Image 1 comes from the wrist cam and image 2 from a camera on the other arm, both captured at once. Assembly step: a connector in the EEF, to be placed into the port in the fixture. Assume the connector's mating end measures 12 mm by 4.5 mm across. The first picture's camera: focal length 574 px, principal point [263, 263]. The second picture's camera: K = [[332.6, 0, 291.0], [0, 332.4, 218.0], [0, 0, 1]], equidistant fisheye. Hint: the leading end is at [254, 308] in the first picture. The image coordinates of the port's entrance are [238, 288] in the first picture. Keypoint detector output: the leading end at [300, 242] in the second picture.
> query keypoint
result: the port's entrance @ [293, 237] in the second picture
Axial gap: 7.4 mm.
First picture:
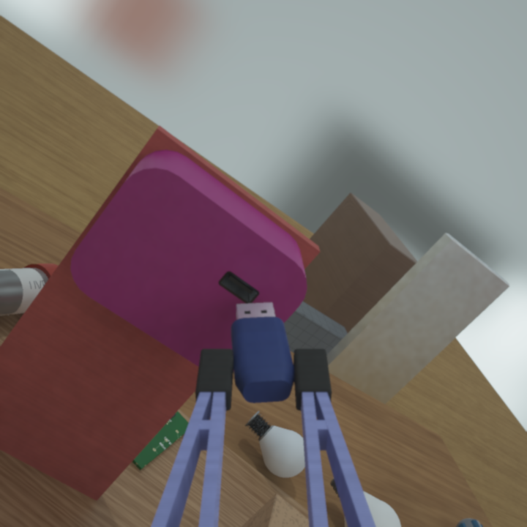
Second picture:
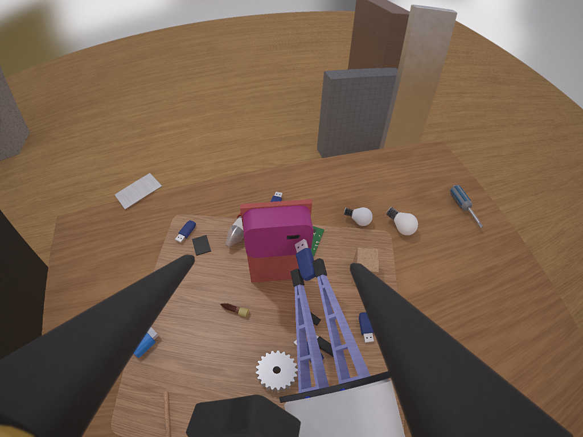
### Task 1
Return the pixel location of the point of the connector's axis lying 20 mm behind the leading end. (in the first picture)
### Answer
[259, 343]
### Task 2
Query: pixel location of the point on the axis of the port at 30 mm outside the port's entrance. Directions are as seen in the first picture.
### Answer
[237, 333]
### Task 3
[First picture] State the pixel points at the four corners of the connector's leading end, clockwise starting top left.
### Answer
[236, 303], [272, 302], [272, 313], [236, 315]
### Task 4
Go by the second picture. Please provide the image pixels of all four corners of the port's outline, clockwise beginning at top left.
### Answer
[287, 236], [299, 235], [299, 238], [287, 238]
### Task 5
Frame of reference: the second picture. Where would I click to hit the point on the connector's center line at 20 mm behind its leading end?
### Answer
[305, 258]
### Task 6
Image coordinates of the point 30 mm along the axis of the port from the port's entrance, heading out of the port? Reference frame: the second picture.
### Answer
[296, 261]
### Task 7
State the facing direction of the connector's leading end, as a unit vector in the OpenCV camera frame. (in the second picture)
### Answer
[-0.21, -0.76, 0.61]
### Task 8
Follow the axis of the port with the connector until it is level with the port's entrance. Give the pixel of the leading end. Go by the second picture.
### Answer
[299, 236]
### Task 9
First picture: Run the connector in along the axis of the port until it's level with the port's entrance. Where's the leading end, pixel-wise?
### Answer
[254, 298]
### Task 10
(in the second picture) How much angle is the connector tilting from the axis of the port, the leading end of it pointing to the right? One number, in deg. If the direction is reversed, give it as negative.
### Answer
-5
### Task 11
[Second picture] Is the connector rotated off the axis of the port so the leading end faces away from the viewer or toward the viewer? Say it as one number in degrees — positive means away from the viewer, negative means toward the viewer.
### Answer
-1
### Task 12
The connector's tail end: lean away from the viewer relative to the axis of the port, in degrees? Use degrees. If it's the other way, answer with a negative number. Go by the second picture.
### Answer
+1
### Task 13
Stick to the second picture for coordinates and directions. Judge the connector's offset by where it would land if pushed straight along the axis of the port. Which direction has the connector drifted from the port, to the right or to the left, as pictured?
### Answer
It has drifted to the right.
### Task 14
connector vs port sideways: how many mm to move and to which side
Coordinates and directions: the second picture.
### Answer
6.5 mm, left
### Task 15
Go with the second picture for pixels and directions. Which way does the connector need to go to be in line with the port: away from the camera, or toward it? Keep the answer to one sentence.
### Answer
It needs to go toward the camera.
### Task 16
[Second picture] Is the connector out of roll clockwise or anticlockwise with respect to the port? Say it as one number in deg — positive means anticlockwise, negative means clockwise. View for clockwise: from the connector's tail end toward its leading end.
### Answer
+39
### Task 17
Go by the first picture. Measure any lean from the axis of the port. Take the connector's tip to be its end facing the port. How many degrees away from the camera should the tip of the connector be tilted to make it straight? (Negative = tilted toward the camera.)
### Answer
4°
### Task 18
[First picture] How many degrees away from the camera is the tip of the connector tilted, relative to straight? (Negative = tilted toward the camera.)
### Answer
-4°
